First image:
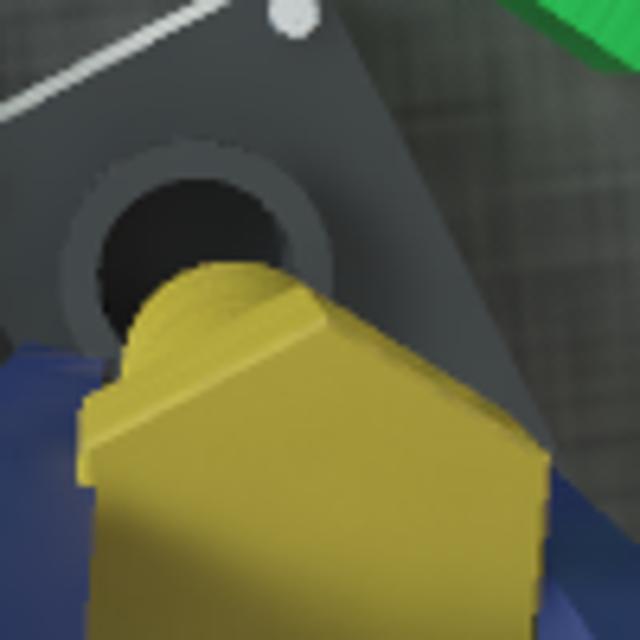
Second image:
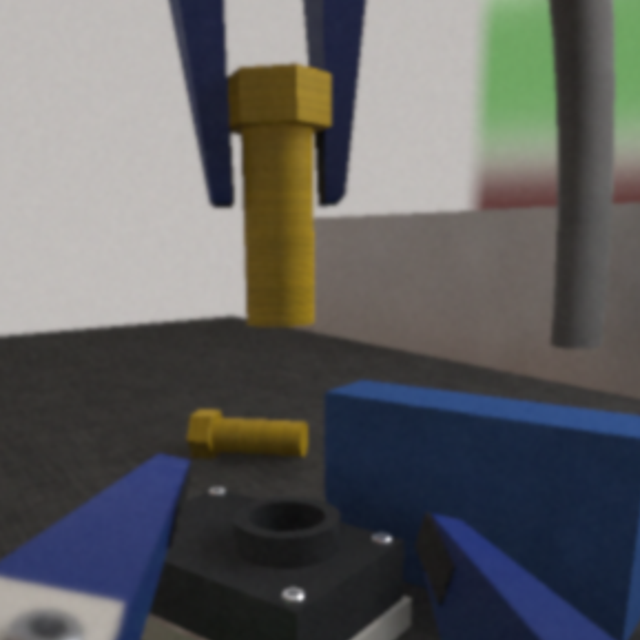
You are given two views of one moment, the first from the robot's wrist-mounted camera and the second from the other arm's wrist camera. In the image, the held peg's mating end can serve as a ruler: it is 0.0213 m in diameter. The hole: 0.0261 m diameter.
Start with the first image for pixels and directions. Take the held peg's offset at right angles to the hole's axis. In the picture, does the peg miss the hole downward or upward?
It misses downward in the picture.
